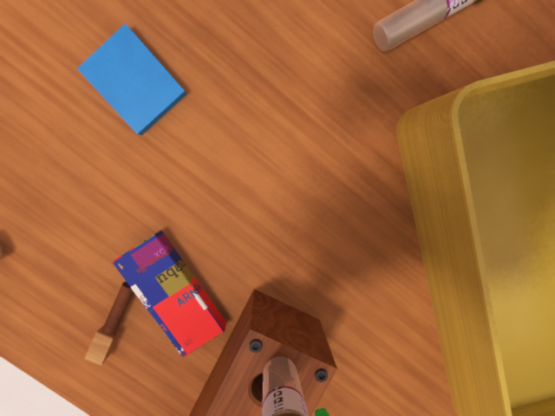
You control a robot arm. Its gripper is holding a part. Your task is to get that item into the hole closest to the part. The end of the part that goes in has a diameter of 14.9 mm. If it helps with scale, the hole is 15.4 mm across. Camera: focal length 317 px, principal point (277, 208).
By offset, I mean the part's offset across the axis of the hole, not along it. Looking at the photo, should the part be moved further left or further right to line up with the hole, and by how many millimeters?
Further left, 5.6 mm
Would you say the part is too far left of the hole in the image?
No
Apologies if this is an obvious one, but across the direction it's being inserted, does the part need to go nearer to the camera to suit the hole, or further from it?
further
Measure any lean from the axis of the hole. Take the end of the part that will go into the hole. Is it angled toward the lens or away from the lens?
Away from the lens
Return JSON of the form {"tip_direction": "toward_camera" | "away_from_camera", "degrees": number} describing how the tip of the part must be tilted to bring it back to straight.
{"tip_direction": "toward_camera", "degrees": 15}
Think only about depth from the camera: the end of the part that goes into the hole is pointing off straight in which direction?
Away from the camera
